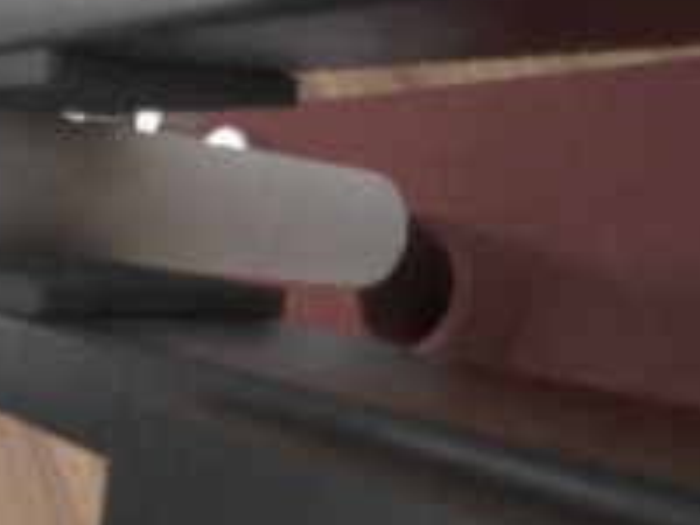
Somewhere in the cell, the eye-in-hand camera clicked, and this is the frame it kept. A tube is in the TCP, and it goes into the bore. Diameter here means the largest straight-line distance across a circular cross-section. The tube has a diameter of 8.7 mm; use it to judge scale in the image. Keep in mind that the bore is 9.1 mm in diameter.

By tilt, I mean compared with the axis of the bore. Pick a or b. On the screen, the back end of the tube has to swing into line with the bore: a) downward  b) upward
b

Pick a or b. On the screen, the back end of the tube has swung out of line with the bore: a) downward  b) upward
a

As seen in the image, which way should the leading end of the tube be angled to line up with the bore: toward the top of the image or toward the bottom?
bottom

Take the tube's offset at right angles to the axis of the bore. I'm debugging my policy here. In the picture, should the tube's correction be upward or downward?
Downward

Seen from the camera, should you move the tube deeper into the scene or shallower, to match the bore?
Shallower
